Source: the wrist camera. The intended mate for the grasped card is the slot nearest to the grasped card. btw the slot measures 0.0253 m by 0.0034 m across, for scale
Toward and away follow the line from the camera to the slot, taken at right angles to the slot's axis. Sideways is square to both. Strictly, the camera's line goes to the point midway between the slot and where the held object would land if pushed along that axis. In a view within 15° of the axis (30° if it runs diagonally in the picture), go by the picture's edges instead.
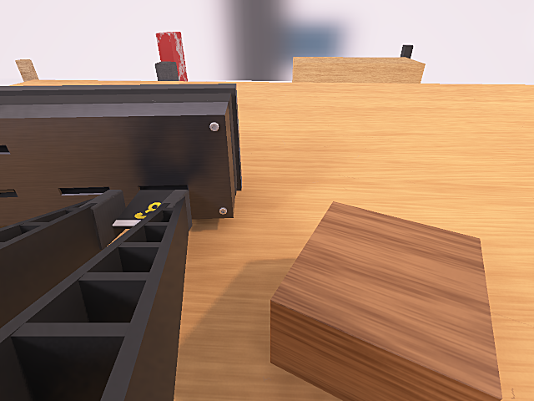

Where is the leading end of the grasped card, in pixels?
(162, 191)
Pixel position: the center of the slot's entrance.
(163, 188)
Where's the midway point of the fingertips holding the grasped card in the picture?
(151, 208)
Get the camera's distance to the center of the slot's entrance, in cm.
16.7 cm
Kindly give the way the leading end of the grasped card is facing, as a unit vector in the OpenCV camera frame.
[0.00, -0.53, 0.85]
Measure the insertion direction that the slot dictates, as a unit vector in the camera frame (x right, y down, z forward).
[-0.06, -0.54, 0.84]
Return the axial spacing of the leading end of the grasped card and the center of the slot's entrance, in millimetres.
2.4 mm
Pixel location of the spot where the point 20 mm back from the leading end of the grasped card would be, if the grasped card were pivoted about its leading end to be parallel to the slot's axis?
(152, 212)
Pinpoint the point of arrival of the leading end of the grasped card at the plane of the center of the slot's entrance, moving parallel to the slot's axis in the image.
(164, 189)
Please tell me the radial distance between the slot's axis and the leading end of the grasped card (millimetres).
0.3 mm
